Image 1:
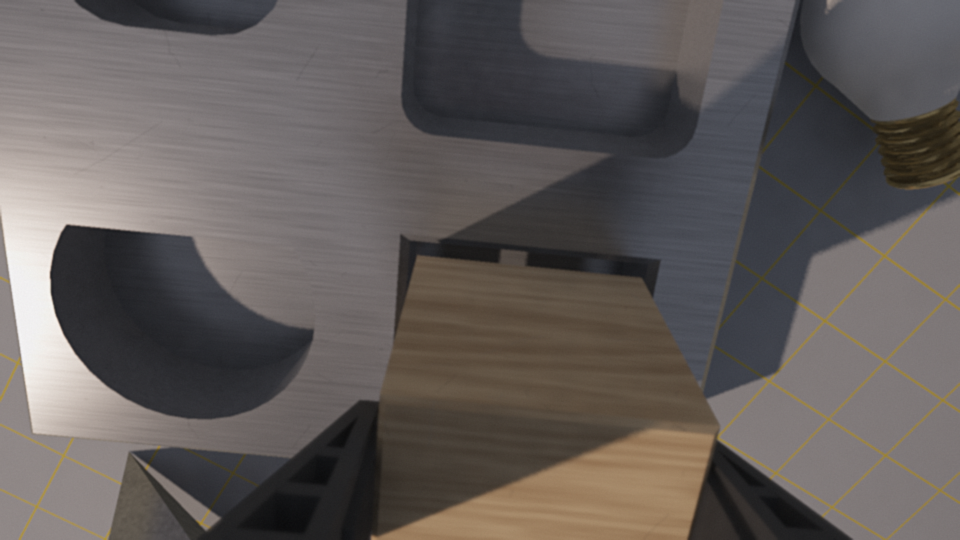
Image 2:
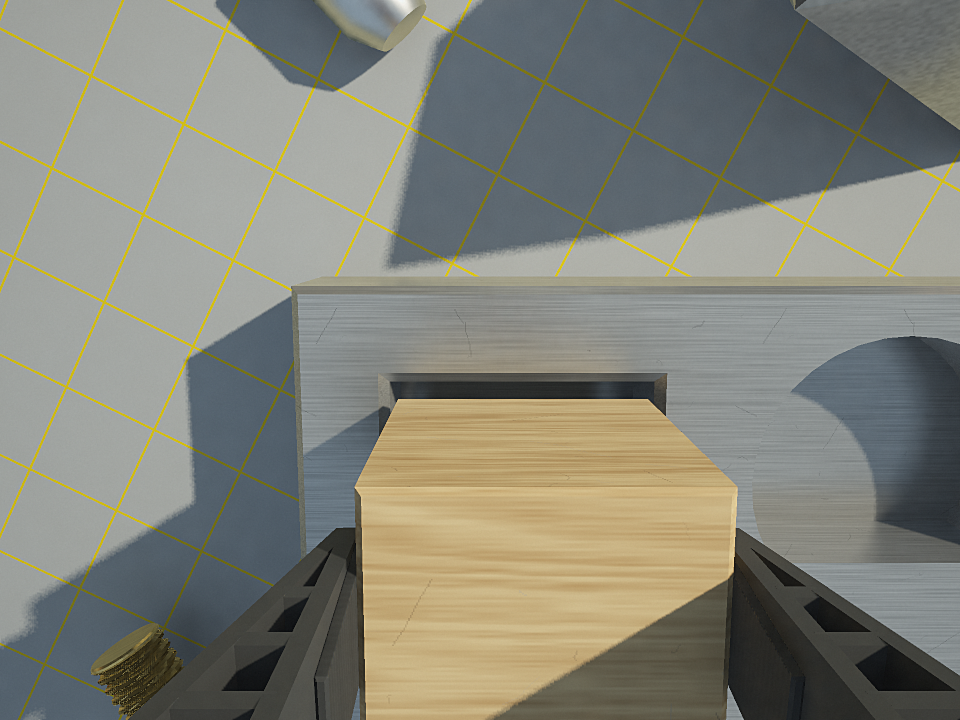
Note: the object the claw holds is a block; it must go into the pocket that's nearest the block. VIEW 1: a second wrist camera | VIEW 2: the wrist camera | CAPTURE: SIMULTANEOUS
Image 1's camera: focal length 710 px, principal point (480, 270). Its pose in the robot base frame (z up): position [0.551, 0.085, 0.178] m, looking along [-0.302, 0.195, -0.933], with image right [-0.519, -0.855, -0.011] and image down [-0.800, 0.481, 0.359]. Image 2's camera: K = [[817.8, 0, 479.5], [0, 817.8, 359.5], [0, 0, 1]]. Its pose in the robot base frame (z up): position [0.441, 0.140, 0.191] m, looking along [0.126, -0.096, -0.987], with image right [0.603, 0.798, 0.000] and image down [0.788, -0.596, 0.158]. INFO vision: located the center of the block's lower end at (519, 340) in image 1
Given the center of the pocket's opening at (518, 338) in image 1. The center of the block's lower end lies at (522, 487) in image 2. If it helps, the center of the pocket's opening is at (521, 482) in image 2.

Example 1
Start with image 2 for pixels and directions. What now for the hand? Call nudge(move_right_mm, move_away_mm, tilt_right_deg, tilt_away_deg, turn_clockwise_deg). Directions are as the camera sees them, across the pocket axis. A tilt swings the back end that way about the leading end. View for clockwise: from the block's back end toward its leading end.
nudge(0.1, -0.5, 0, 0, 0)
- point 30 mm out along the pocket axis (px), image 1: (525, 411)
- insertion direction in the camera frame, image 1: [0.01, -0.36, 0.93]
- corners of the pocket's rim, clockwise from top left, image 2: (388, 383), (656, 383), (649, 578), (391, 578)
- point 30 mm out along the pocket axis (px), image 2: (530, 539)
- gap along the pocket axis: 1.6 mm
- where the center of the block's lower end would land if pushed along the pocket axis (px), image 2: (521, 485)
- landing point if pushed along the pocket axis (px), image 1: (519, 336)
